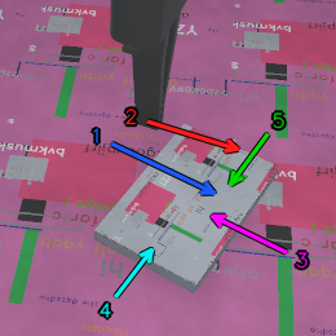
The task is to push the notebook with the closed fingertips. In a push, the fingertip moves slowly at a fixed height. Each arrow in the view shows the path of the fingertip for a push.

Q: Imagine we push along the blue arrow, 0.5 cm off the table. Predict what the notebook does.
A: It slides, and turns clockwise by about 30° (seen from above).
